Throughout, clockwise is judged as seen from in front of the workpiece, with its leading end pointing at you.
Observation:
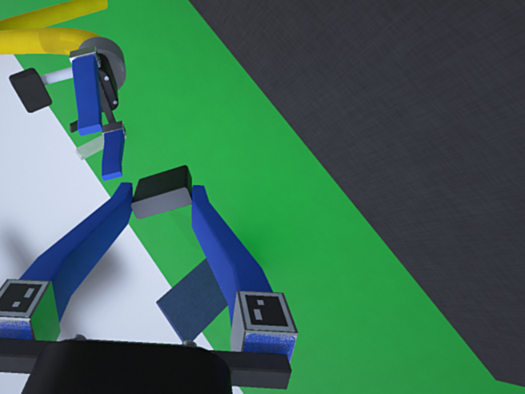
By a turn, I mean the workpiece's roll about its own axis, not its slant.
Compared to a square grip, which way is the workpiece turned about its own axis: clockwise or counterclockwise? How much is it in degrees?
21 deg clockwise
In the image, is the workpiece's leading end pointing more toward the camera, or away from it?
Away
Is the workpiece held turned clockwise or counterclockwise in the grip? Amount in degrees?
21 deg clockwise
